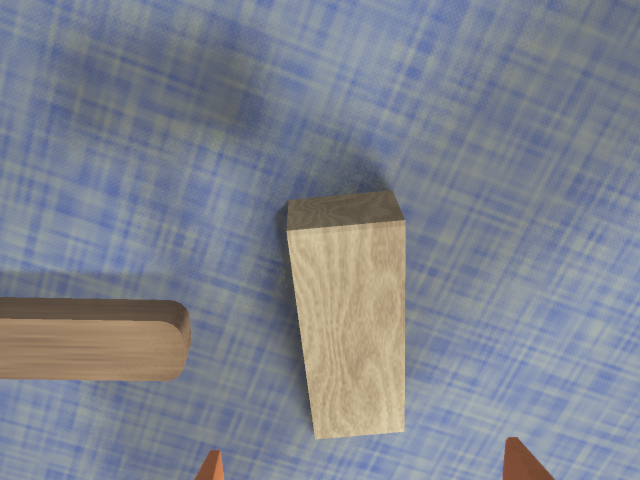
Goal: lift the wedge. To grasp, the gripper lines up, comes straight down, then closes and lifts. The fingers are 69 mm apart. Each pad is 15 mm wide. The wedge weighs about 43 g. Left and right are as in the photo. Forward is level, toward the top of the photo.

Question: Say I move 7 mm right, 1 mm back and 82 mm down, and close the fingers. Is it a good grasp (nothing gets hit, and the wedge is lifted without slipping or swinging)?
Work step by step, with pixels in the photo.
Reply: Open fingertips: (268, 310) and (457, 302)
Their height above the table: 17 mm
Way in: clear.
The fingers overlap it by 7 mm from their tips.
Width at the pads: 38 mm
Once gripped, the pads press on it head-on.
Weight: about 43 g
Center of mass: (349, 302), 2 mm horizontally from the middle of where it's gripped
The pads can hold that.
Answer: Yes.

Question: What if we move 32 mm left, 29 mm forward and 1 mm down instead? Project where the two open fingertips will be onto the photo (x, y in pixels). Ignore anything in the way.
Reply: (74, 371) and (376, 358)
